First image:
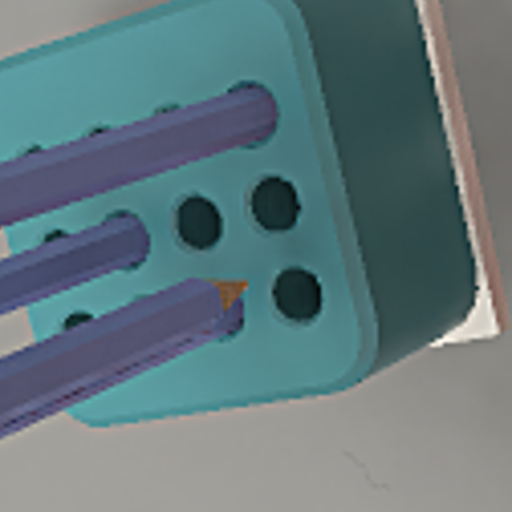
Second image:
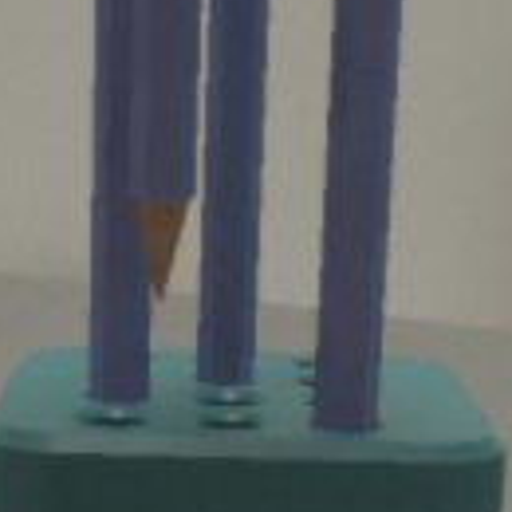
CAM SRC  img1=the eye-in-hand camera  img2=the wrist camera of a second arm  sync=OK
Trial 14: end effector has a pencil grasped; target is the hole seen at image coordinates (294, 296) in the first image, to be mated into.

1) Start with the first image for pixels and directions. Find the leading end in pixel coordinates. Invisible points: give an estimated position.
(246, 283)
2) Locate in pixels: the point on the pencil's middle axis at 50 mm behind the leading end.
(14, 385)
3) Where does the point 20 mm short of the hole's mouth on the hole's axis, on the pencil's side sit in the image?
(216, 332)
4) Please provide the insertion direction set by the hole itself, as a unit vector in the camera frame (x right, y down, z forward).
[0.65, -0.34, 0.68]
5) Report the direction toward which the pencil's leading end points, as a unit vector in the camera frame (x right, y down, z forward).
[0.65, -0.34, 0.68]
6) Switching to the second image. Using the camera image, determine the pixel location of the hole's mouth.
(114, 417)
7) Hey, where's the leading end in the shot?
(159, 300)
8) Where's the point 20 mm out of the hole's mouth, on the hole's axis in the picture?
(118, 236)
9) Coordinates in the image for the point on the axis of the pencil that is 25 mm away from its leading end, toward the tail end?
(166, 61)
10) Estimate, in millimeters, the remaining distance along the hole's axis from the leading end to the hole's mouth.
13.5 mm
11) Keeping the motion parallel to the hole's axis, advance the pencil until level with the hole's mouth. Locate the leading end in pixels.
(156, 422)
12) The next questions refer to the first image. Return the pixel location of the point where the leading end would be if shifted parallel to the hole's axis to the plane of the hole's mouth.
(298, 260)
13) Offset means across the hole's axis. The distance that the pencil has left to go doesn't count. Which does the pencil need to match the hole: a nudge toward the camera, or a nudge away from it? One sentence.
It needs a nudge away from the camera.
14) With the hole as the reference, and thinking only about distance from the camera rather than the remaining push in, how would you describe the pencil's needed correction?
Further from the camera
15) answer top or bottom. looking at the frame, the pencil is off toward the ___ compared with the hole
top
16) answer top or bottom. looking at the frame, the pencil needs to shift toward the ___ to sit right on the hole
bottom
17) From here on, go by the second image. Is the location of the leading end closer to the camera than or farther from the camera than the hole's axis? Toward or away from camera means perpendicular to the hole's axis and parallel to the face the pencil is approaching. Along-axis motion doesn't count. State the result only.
closer
